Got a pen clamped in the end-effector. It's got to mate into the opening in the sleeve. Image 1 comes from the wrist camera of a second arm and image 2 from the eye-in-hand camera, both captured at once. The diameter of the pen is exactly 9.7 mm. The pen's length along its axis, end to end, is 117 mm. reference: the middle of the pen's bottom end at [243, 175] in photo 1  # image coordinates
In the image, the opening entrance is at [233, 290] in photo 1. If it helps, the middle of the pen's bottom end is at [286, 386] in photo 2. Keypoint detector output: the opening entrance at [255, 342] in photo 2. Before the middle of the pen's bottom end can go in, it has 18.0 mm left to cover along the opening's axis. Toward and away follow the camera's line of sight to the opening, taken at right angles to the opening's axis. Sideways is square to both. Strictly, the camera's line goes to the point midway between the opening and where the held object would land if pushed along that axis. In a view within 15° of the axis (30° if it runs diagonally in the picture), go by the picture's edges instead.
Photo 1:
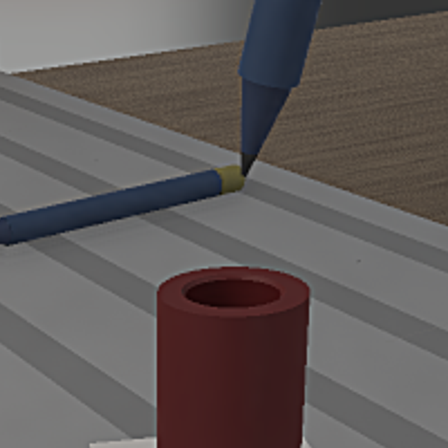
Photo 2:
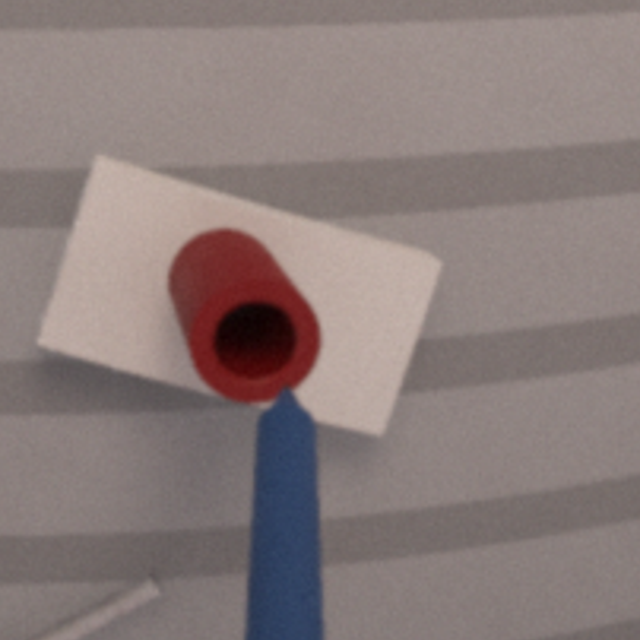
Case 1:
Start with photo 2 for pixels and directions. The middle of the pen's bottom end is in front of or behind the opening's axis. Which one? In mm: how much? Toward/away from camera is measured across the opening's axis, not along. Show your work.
Photo 2: leading end at [286, 386], opening at [255, 342]
Photo 1: leading end at [243, 175], opening at [233, 290]
Let g be the gap along the axis, d the offset away from photo 2's camera, and s the offset to the right in photo 2
s ≈ 1.0 mm
In photo 2 it looks 9.6 mm out along the axis: 0.32 g + 0.95 d - 0.01 s = 9.6
In photo 1 it looks 18.3 mm out along the axis: 0.95 g + 0.28 d + 0.17 s = 18.3
Solving: g = 17.9 mm, d = 4.1 mm
Final answer: Behind, 4.1 mm
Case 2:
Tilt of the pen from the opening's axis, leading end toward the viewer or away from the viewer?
Toward
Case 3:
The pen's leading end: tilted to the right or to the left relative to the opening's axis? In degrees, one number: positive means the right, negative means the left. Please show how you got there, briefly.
Leading end at [286, 386]
50 mm back along its center line: [285, 541]
If it were straight, that would be at [350, 497]
The difference has a component of 79.5 px to the left
At about 7.24 px/mm, that's 79.5 / 7.24 = 11.0 mm
Its rear end leans asin(11.0 / 50) = 13° that way, so its leading end points to the right
Final answer: +13
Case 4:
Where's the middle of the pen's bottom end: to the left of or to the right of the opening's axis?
Right
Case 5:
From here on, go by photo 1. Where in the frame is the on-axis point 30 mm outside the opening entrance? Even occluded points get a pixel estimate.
[238, 104]
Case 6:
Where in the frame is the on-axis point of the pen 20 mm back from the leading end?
[275, 50]
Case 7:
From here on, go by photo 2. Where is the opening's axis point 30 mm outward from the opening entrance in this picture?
[283, 392]
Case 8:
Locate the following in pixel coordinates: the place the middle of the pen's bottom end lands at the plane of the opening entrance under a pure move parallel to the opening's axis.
[270, 356]
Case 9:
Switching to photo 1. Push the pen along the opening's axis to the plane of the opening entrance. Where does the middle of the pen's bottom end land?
[240, 282]
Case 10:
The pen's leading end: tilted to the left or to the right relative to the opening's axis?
Left
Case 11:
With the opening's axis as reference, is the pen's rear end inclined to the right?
Yes
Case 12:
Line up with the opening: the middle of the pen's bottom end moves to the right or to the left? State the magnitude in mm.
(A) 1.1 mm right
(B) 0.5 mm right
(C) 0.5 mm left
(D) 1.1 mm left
D
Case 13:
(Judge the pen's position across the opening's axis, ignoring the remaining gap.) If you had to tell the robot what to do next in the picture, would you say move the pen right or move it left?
I'd say move it left.
